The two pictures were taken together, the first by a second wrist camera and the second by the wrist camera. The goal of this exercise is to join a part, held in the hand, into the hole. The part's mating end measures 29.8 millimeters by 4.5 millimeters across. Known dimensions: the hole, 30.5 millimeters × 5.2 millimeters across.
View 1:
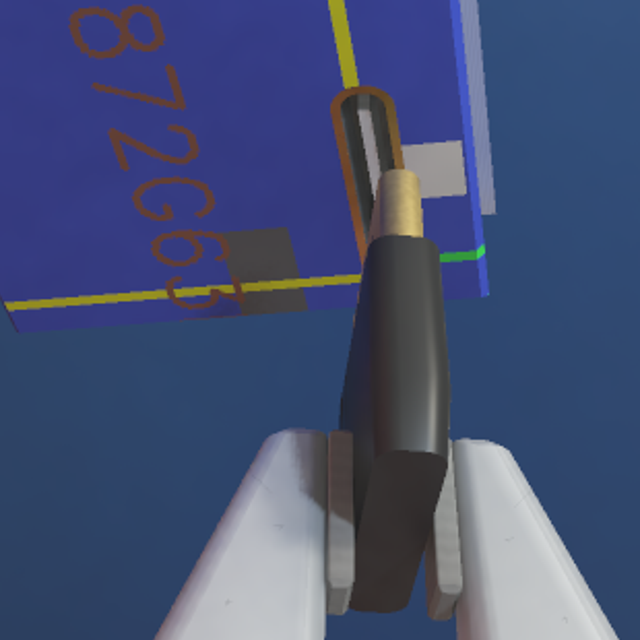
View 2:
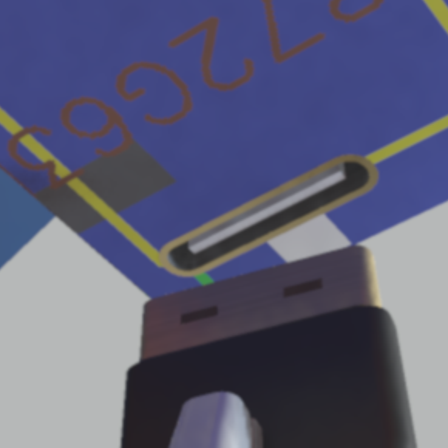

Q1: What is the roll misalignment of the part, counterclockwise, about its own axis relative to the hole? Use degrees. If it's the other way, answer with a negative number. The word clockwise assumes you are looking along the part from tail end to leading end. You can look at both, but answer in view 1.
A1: -14

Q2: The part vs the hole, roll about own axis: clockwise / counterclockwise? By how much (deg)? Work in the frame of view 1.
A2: Clockwise, 14°

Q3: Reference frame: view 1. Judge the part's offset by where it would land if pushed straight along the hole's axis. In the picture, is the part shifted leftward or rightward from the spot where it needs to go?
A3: It's shifted rightward.

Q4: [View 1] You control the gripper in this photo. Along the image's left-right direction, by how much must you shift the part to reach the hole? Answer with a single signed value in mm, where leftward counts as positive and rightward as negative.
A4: +0.7 mm
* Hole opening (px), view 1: (376,188)
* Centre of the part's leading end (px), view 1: (383,260)
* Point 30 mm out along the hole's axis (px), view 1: (378,413)
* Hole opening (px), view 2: (265,218)
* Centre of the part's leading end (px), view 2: (255,282)
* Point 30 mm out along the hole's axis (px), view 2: (274,425)
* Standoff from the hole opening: 9.3 mm
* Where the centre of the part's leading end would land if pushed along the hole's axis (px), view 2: (253,226)
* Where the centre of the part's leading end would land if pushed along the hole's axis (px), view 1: (382,200)

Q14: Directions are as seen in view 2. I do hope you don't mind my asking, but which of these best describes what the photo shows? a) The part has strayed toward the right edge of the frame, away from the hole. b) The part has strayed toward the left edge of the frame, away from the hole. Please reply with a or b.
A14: b

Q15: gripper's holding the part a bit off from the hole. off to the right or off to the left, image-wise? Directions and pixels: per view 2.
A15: to the left

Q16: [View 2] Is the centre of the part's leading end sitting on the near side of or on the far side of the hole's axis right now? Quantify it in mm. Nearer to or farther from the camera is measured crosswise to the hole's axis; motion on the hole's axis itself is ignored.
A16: Far side, 1.5 mm

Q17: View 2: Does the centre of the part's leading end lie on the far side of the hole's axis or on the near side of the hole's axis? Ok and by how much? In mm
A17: Far side, 1.5 mm
